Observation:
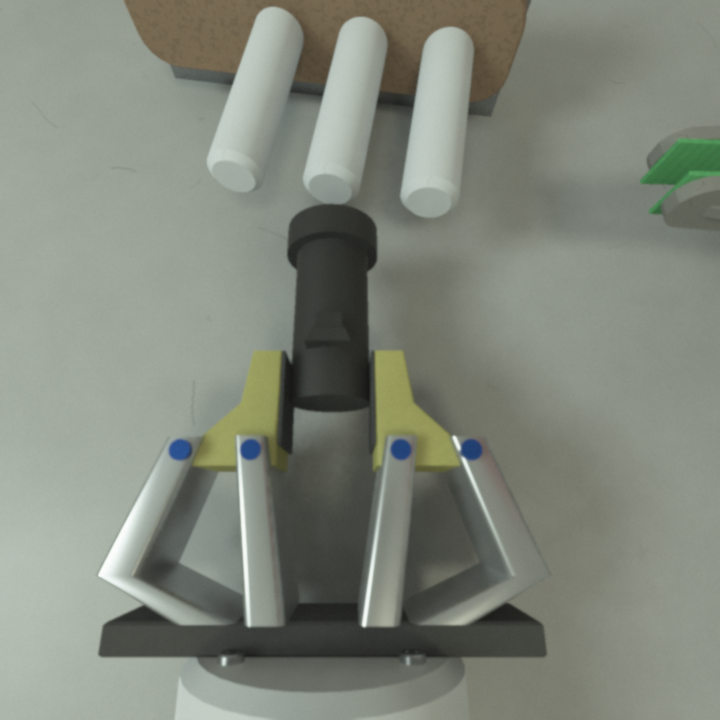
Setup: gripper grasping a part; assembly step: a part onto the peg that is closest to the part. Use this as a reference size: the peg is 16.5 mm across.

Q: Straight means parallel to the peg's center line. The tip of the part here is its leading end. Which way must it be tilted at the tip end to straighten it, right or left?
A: right
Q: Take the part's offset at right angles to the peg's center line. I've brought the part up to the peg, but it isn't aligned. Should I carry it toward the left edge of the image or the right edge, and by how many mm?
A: The left edge, 3.3 mm
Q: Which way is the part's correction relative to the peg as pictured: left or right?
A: Left
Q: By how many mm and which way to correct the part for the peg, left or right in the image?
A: 3.3 mm left
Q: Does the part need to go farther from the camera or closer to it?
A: Closer to the camera, by 4.6 mm.
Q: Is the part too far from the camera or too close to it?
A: Too far from the camera, by 4.6 mm.
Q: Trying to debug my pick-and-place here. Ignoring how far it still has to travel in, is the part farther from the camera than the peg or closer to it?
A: Farther
